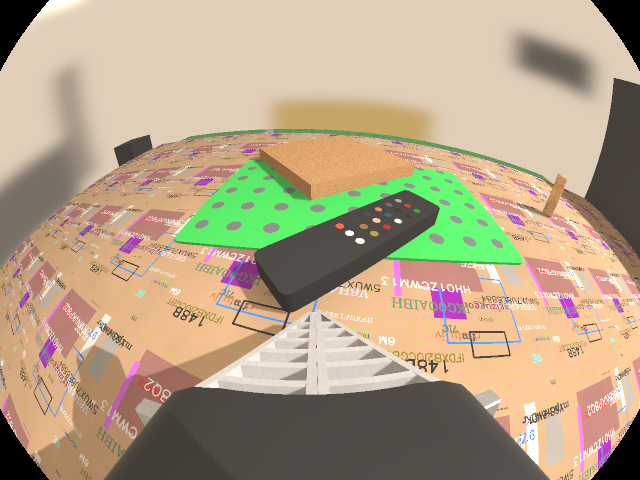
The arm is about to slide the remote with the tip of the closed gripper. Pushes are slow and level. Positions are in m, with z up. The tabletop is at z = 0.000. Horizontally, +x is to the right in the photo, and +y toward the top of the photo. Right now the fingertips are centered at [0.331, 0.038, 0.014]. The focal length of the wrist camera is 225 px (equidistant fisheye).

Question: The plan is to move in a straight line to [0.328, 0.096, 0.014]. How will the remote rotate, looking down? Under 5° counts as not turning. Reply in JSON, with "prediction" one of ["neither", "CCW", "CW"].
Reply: {"prediction": "CW"}
